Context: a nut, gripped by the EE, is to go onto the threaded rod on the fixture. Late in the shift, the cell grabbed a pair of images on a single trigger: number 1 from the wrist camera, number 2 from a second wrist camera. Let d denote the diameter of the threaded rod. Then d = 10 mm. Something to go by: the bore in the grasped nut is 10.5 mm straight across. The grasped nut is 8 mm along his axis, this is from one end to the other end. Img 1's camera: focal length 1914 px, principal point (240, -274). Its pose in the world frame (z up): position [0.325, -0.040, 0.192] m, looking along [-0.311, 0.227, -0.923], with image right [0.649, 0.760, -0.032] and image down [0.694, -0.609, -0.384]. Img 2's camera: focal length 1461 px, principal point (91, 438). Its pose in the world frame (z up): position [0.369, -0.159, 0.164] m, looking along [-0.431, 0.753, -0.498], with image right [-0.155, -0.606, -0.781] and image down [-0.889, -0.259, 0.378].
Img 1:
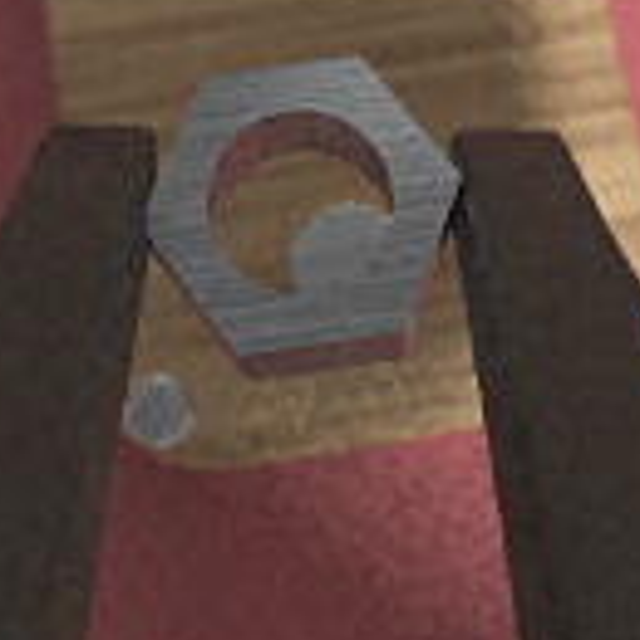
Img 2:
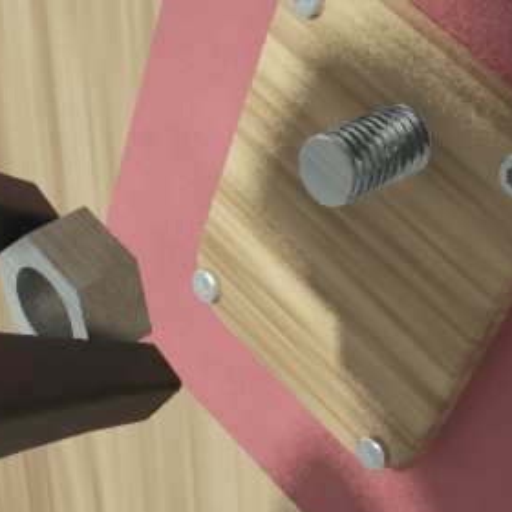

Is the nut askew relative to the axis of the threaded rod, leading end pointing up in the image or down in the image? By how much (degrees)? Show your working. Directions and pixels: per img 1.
Leading end at (306, 236)
10 mm back along its center line: (298, 192)
If it were straight, that would be at (306, 212)
The difference has a component of 20.0 px up in the image
At about 18.15 px/mm, that's 20.0 / 18.15 = 1.1 mm
Its rear end leans asin(1.1 / 10) = 6° that way, so its leading end points down in the image
Answer: Down, 6°

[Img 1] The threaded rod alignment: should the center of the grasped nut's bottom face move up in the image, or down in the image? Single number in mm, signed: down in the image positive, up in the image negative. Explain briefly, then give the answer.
Leading end at (306, 236), threaded rod at (350, 263)
Gap along the axis ≈ 40.9 mm
Pushed straight on, it lands at (306, 305)
Its miss has a component of 41.9 px down in the image
Scale that way ≈ 12.78 px/mm
Offset = 41.9 / 12.78 = 3.3 mm
Answer: -3.3
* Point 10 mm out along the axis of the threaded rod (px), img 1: (352, 247)
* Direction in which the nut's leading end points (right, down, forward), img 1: [0.07, 0.48, 0.87]
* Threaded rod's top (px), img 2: (323, 171)
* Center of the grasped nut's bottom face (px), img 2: (103, 278)
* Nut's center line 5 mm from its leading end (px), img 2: (68, 296)
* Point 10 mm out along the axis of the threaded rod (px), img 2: (268, 194)
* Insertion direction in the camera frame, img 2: [0.78, -0.38, 0.50]
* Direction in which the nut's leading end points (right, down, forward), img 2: [0.78, -0.46, 0.42]
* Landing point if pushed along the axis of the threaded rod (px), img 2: (351, 175)
